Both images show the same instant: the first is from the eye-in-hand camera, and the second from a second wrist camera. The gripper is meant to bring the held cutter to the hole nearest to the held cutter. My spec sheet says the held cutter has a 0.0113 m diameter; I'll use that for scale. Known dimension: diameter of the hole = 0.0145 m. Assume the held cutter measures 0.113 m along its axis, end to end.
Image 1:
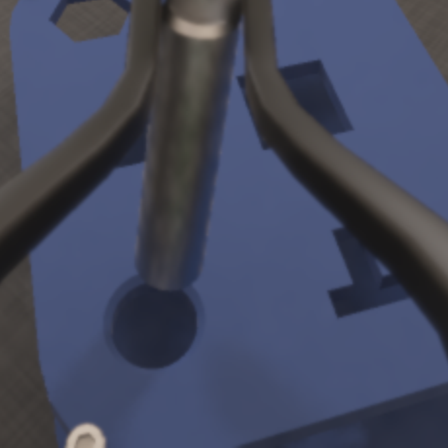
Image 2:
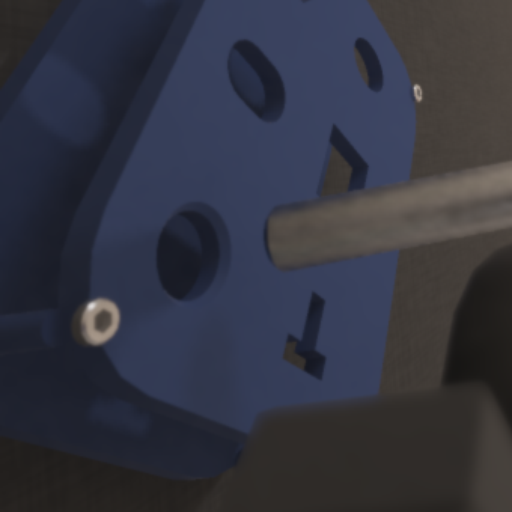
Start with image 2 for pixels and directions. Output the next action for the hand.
Tilt the held cutter's back end 2.8 degrees toward the bottom of the picture and 11.2 degrees to the near side, pivoting on its leading end. Shift the held cutter 4.0 mm to the near side. Then slide it straight in.
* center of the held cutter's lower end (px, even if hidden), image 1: (168, 265)
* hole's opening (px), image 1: (154, 319)
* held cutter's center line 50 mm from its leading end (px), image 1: (201, 11)
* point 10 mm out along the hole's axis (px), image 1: (152, 288)
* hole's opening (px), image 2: (196, 254)
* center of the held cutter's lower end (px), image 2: (275, 239)
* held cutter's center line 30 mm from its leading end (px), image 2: (453, 205)
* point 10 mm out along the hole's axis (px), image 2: (253, 245)
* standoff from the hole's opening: 11.2 mm
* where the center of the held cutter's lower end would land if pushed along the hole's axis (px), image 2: (213, 248)
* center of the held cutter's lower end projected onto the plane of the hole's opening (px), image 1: (169, 300)
